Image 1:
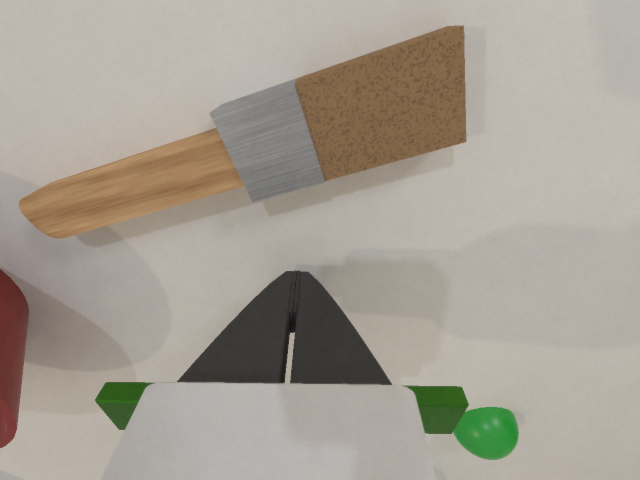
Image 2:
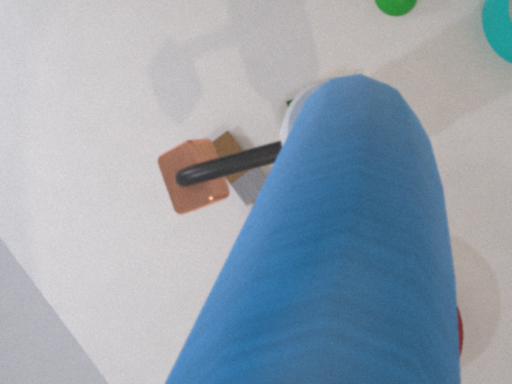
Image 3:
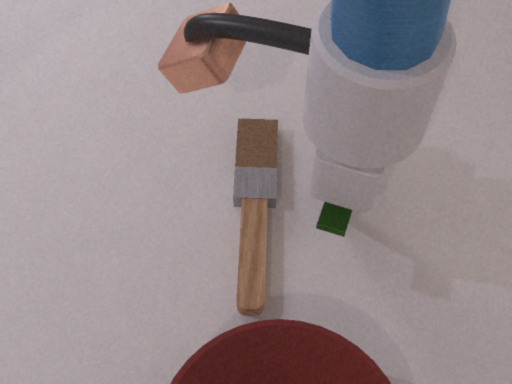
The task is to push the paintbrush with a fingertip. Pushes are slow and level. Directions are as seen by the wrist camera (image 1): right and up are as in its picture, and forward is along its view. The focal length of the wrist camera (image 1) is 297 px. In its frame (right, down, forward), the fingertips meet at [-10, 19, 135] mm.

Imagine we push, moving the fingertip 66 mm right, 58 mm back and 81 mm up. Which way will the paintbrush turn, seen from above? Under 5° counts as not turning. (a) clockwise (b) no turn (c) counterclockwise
c
